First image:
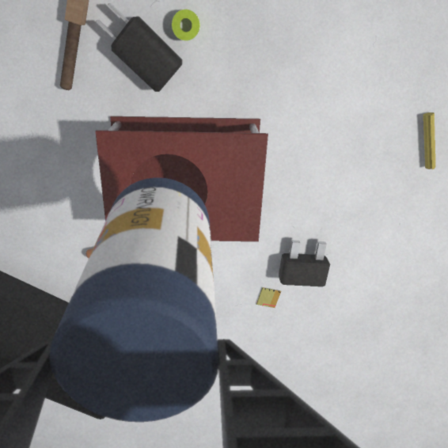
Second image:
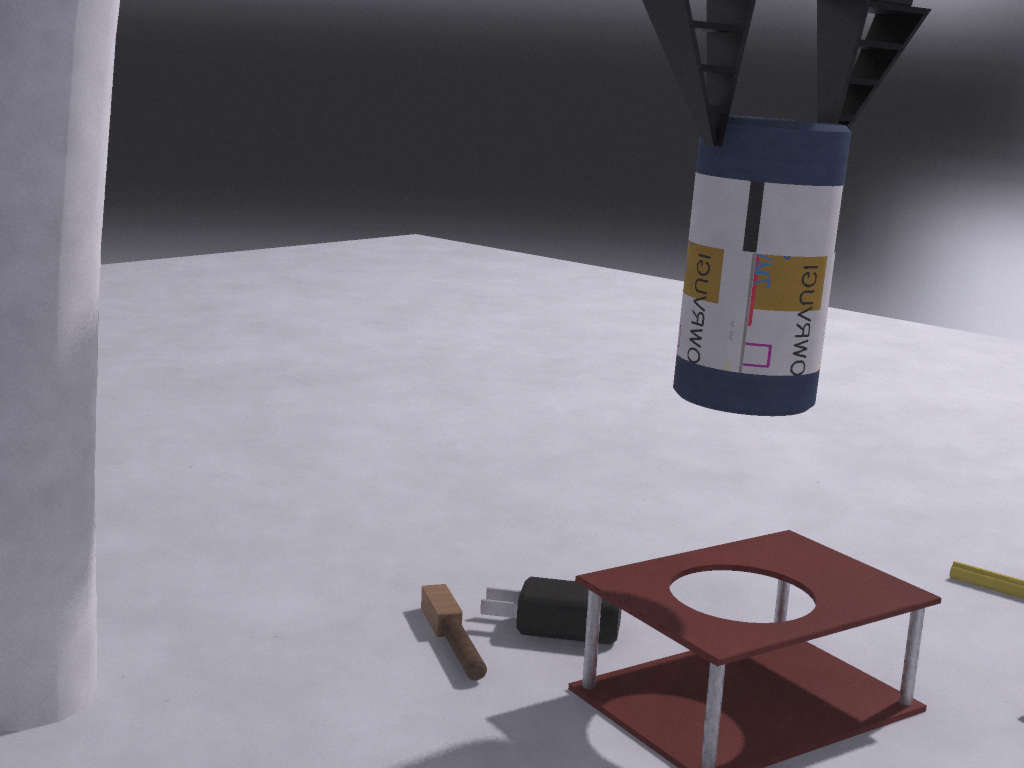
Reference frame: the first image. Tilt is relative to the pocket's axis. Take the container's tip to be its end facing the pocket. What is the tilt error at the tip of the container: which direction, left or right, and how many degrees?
Left, 1.7°
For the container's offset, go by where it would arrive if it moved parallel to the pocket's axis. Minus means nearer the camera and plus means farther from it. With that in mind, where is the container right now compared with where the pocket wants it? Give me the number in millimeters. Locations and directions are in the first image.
-11.3 mm
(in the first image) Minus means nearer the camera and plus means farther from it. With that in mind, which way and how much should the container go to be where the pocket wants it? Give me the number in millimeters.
+11.3 mm
